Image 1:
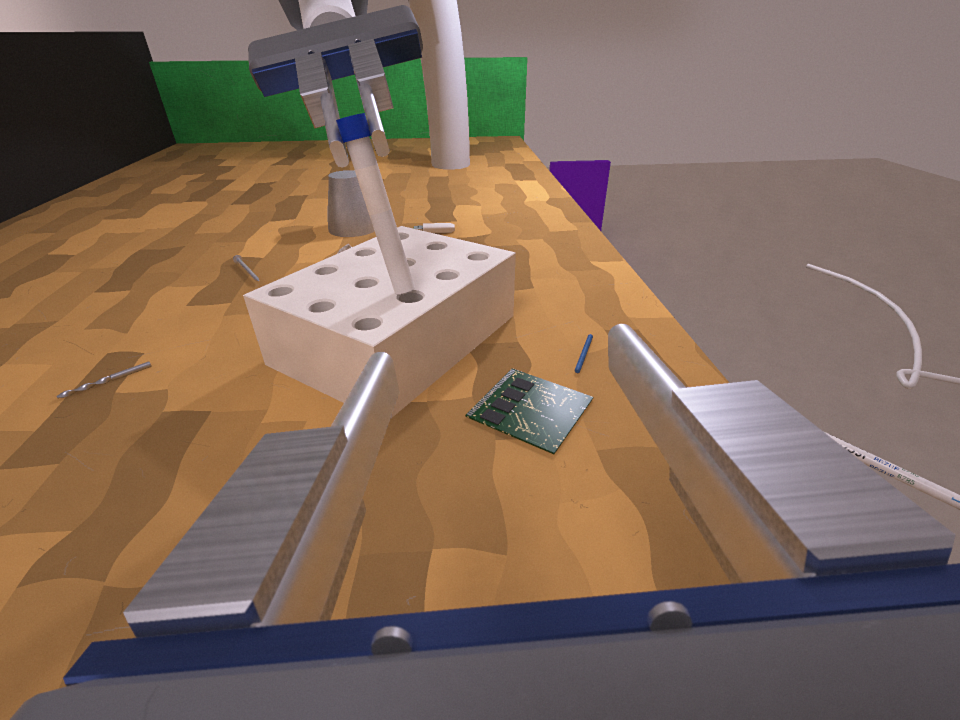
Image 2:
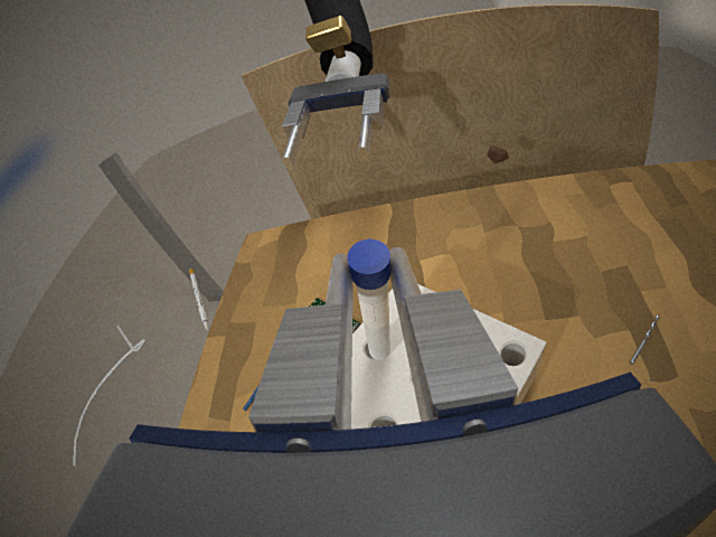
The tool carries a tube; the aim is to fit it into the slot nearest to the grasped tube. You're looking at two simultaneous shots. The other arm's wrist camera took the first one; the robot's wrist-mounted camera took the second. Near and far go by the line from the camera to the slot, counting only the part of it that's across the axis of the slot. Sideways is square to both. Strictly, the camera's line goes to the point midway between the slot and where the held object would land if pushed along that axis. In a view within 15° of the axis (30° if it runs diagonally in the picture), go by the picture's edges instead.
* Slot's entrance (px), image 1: (410, 296)
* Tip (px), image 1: (405, 291)
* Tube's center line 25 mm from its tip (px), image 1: (394, 257)
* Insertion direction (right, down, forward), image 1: [0.01, 0.82, 0.57]
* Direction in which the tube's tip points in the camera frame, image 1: [0.23, 0.87, 0.44]
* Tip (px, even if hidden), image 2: (379, 350)
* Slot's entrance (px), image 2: (375, 346)
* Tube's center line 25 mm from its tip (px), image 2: (378, 337)
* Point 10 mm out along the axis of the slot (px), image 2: (371, 339)
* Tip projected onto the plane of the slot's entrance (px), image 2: (380, 351)
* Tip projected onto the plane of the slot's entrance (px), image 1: (405, 293)

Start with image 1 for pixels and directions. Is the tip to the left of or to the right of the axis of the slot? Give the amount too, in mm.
Left, 3.4 mm

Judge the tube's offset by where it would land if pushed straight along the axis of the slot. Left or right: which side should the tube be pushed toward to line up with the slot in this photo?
right

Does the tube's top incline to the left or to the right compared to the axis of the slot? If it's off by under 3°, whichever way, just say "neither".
Left

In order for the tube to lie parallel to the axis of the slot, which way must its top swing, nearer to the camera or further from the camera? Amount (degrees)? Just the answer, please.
Nearer, 10°

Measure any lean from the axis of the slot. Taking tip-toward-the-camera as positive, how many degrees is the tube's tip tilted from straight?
10 degrees

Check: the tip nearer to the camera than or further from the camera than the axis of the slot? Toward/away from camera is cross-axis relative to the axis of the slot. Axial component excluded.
Further
